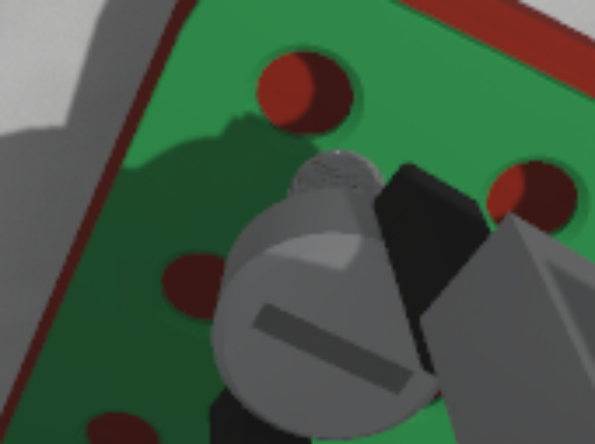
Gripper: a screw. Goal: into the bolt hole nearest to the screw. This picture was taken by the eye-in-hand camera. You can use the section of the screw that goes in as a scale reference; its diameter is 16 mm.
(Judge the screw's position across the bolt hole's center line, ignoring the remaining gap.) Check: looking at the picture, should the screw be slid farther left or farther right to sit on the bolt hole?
Farther left

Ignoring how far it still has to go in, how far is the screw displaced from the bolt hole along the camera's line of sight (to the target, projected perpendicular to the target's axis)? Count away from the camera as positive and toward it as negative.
+3.8 mm

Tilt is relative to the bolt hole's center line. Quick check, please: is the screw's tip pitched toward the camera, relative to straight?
No

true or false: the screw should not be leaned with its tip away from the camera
true

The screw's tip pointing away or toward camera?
away
